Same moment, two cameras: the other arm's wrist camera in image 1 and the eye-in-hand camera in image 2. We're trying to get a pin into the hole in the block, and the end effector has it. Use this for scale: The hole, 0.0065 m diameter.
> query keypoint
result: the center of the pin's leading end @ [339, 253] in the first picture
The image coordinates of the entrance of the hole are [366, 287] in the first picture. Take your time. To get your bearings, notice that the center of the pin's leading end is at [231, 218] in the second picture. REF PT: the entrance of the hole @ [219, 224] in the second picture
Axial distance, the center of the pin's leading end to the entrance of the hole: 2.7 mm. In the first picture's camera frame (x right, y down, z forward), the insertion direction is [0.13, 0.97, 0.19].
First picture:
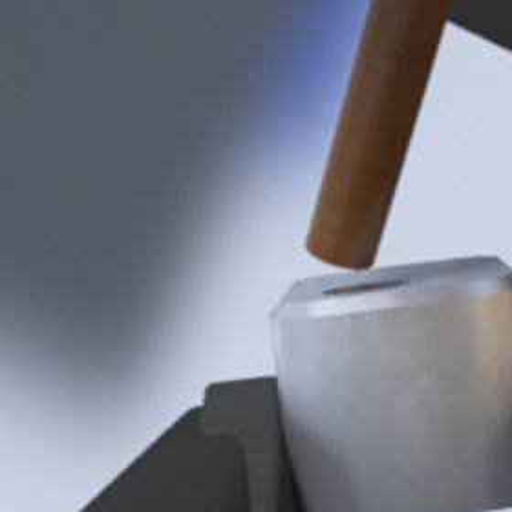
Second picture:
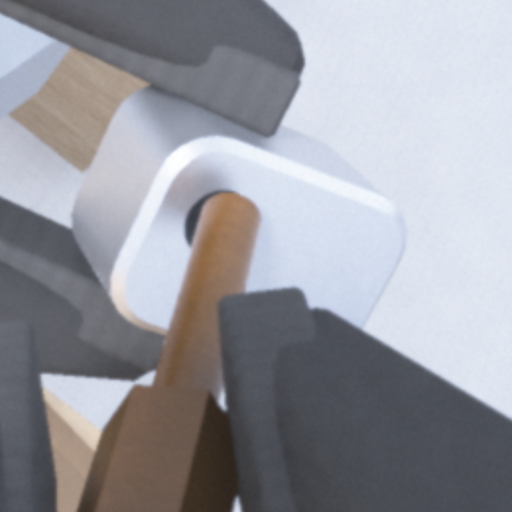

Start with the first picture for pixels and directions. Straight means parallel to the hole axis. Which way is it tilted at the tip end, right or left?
left

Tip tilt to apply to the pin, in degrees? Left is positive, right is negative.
-22°

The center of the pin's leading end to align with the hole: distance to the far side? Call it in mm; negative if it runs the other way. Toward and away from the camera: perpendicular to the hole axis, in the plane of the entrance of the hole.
1

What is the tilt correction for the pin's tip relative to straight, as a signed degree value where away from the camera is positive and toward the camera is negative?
-20°

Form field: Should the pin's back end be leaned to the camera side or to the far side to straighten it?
The back end should be leaned 20° to the far side.
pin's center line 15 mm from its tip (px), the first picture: [397, 51]
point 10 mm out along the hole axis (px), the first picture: [349, 148]
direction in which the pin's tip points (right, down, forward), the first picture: [-0.25, 0.83, 0.49]
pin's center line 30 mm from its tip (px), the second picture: [168, 458]
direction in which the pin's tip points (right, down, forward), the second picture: [0.23, -0.66, 0.71]
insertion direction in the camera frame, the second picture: [-0.23, -0.49, 0.84]
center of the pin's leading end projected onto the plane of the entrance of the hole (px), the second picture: [221, 206]
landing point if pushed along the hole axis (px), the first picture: [344, 290]

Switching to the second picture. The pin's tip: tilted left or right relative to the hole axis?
right

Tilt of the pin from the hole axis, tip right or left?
right
